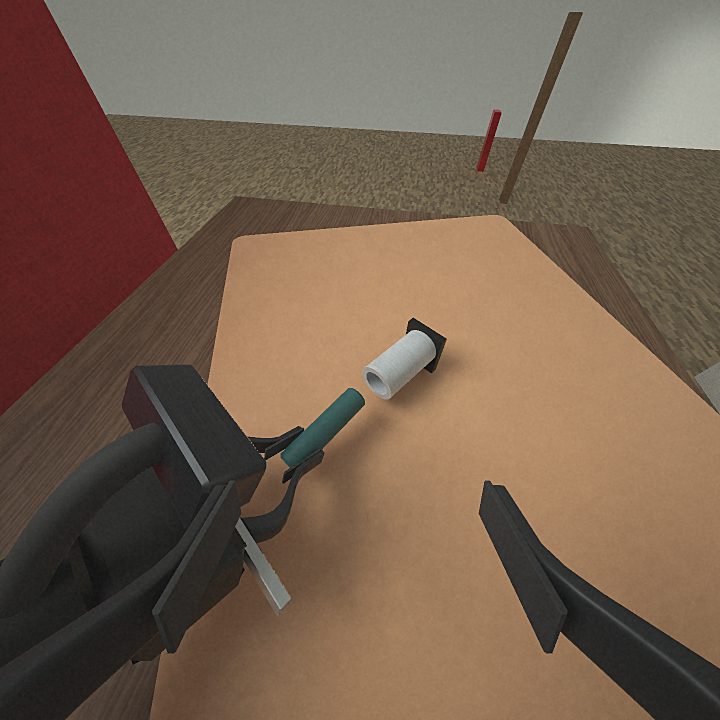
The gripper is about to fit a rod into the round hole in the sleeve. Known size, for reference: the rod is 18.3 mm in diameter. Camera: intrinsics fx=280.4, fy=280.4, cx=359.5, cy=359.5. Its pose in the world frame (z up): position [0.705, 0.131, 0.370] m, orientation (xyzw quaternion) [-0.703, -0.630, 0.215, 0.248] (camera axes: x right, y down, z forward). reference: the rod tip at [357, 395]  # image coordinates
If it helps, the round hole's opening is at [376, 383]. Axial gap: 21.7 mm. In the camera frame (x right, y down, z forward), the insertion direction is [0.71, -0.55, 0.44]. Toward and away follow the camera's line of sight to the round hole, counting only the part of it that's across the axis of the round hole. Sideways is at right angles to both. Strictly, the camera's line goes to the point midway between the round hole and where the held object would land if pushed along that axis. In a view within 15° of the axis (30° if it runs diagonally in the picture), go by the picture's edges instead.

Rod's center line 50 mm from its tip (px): [309, 443]
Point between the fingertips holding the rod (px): [311, 442]
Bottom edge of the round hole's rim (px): [385, 394]
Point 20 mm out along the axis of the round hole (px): [358, 398]
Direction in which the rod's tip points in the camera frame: [0.67, -0.63, 0.39]
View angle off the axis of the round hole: 64.3°
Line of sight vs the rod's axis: 72.2°
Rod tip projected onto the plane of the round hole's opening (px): [376, 379]
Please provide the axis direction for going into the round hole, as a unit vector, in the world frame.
[-0.62, 0.79, 0.00]
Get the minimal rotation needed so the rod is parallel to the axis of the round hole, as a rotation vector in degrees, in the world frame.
[-4, -3, -3]
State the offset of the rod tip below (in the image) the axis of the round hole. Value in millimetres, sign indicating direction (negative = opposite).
-2
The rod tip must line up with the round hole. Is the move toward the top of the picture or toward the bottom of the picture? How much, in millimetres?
Down, 2 mm
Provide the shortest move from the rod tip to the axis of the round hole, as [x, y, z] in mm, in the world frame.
[-0.2, -0.2, -7.0]
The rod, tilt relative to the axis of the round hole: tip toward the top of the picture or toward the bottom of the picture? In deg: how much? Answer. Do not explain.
Up, 4.8°
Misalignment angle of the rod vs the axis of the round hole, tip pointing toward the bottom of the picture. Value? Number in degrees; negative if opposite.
-4.8
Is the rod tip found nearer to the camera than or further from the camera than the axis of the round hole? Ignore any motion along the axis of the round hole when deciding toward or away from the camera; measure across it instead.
Nearer
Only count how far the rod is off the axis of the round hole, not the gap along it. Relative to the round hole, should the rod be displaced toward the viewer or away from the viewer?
Away from the viewer
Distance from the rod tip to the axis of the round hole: 7 mm
